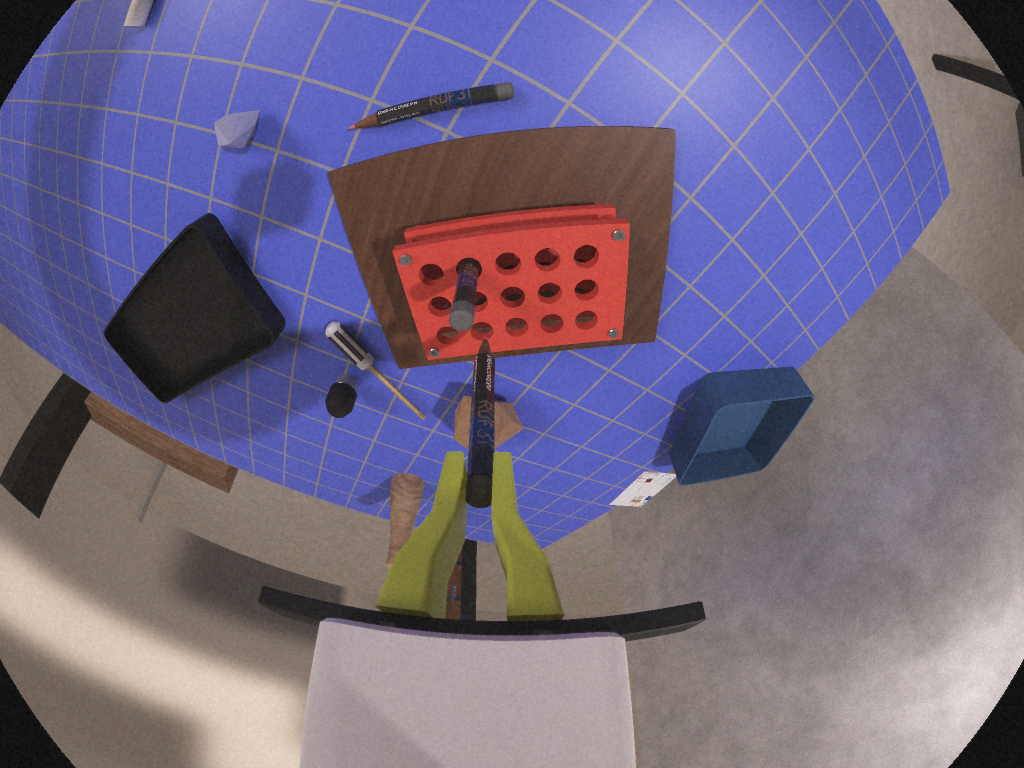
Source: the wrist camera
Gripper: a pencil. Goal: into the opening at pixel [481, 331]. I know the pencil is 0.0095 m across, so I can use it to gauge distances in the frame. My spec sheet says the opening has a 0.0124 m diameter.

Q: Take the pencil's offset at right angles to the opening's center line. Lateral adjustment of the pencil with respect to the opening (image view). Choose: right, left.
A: Left
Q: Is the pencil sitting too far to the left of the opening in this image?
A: No
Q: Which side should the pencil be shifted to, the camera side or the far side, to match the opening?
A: The far side, 7.2 mm.
